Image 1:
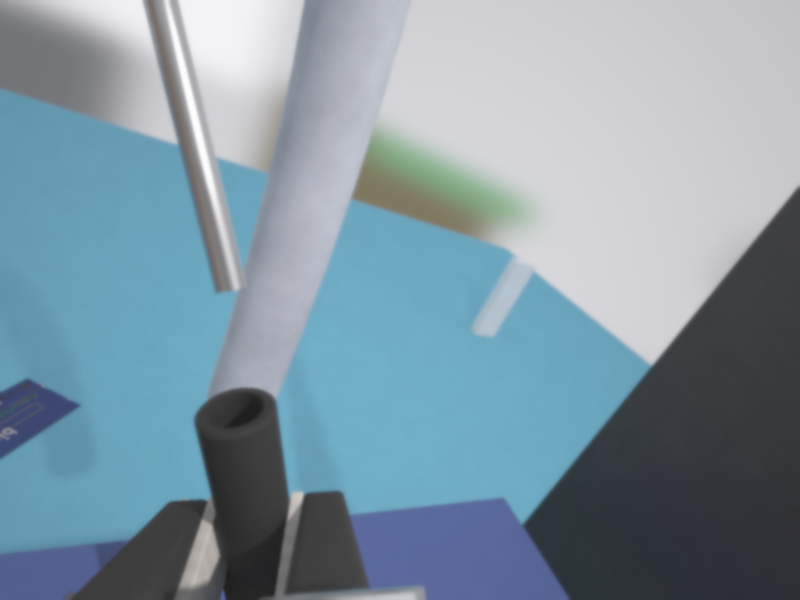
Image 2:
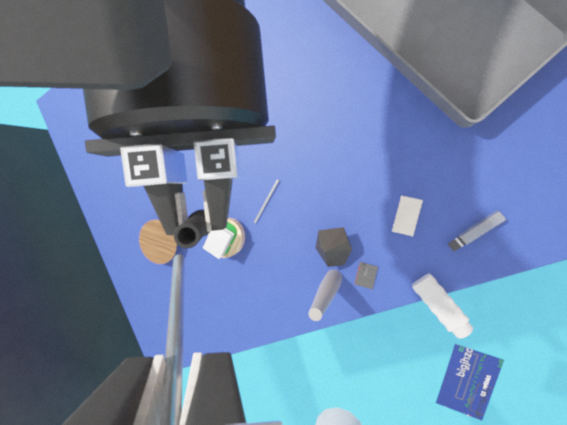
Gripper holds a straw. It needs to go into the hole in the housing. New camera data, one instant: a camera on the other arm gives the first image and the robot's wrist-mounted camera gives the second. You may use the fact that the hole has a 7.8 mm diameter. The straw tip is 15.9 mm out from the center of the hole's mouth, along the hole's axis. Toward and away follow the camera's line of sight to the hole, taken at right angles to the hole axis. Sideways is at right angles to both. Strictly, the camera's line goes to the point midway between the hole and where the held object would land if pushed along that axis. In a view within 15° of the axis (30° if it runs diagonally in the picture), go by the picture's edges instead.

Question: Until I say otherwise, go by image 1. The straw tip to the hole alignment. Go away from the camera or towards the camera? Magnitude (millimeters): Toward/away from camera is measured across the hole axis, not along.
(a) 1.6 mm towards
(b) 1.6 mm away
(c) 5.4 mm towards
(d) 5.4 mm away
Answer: c

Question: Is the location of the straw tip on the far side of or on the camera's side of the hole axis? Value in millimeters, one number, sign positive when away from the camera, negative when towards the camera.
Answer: +5.4

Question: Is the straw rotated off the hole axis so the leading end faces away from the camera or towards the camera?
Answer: Towards

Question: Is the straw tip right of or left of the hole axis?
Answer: Right

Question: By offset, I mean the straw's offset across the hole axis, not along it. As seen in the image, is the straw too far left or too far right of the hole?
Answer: Too far right

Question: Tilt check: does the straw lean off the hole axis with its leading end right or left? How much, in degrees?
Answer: Right, 3.7°

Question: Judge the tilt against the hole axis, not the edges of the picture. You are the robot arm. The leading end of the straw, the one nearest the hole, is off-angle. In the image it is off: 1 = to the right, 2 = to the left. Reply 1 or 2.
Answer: 1

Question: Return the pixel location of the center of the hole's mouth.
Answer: (236, 409)

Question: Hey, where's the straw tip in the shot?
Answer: (231, 289)

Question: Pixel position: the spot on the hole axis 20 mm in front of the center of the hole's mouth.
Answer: (212, 278)

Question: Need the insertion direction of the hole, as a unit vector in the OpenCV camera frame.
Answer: [-0.01, 0.90, 0.43]

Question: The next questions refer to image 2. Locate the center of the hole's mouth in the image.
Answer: (186, 236)

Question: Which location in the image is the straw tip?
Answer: (179, 259)

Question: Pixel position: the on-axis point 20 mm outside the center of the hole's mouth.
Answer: (175, 246)

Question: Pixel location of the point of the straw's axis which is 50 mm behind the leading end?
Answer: (173, 364)

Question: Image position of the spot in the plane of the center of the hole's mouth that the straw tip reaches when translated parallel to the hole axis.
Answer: (187, 249)

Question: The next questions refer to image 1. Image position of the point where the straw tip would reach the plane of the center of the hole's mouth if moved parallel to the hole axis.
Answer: (246, 384)
